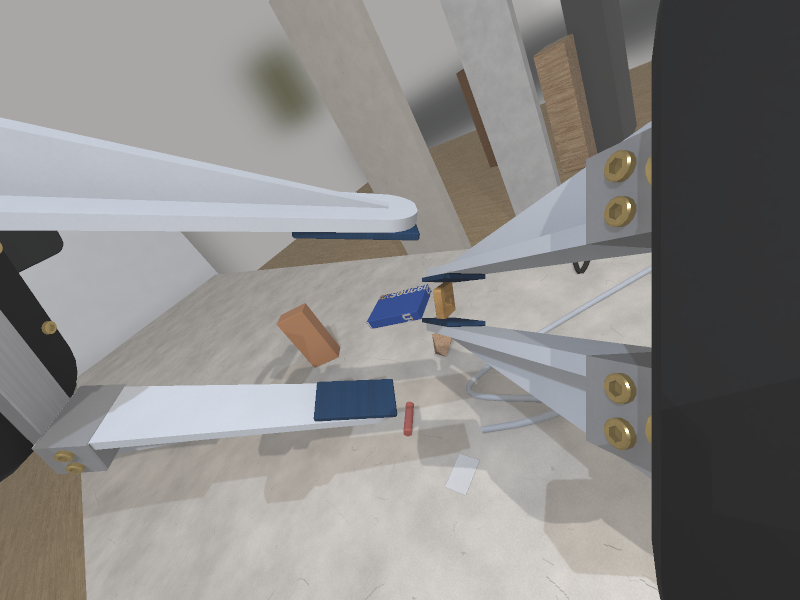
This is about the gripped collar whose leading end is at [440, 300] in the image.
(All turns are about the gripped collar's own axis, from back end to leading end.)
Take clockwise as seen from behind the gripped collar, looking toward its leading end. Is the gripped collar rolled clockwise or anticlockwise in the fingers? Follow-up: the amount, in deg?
Anticlockwise, 17.9°
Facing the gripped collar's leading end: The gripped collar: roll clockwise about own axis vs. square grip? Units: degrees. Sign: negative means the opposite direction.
17.9
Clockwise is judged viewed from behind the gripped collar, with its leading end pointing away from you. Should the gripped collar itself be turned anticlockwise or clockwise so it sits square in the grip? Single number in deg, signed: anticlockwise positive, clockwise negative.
-17.9
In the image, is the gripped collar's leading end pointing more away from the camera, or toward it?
Away
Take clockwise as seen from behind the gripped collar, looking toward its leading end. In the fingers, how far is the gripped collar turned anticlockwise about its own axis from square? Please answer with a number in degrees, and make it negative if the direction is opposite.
17.9
